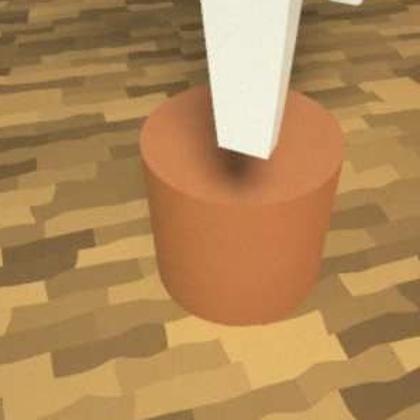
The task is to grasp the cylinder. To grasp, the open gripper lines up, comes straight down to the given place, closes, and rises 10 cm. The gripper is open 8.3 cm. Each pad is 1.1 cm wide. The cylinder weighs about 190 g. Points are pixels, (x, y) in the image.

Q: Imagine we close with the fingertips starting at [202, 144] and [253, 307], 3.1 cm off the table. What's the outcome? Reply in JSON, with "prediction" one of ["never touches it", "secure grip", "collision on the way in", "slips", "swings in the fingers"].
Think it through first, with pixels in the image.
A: Way in: clear.
The fingers overlap it by 3.1 cm from their tips.
Width at the pads: 6.6 cm
Once gripped, the pads press on it head-on.
Weight: about 190 g
Center of mass: [240, 202], 0.7 cm horizontally from the middle of where it's gripped
The pads can hold that.
Answer: {"prediction": "secure grip"}
